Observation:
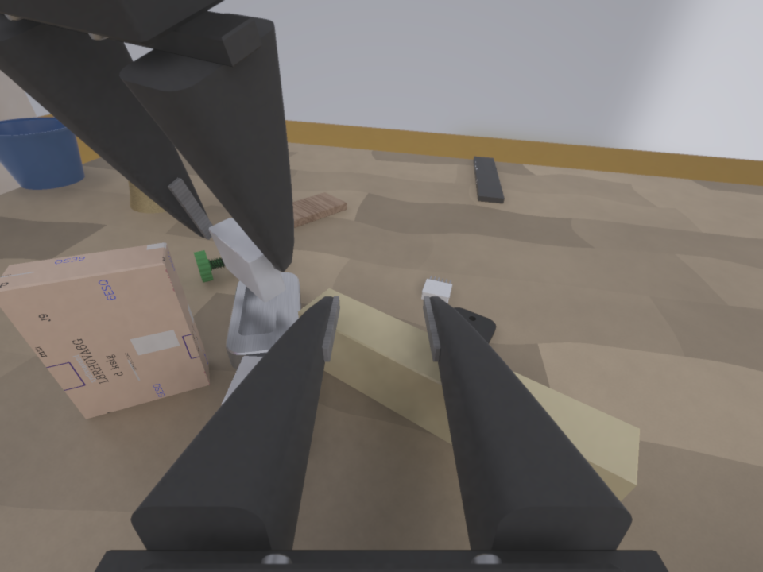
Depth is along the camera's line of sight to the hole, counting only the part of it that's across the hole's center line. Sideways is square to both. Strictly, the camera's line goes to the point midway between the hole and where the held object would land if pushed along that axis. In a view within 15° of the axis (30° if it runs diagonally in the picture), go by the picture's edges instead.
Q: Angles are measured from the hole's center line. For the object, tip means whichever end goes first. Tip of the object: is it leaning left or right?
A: Right.

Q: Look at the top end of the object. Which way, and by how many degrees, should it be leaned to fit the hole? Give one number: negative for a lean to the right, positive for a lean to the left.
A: -8°

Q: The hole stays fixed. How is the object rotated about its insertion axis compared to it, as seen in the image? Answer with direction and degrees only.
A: counterclockwise 34 degrees

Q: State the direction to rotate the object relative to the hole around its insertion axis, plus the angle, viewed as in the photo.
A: clockwise, 34°

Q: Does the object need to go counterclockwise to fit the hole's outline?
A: No

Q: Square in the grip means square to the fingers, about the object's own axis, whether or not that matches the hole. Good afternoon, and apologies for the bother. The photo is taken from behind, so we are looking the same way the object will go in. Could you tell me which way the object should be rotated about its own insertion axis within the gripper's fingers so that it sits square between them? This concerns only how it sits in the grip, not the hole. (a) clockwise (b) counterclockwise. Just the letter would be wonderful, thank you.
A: b

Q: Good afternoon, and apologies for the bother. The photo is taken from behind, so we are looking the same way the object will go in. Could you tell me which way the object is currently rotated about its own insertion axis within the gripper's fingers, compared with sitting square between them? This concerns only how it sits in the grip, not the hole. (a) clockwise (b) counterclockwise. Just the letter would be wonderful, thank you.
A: a

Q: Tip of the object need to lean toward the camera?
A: Yes

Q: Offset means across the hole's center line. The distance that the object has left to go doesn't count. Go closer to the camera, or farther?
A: Closer.

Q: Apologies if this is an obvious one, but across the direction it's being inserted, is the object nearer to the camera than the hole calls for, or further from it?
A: further

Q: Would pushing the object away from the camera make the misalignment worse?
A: Yes
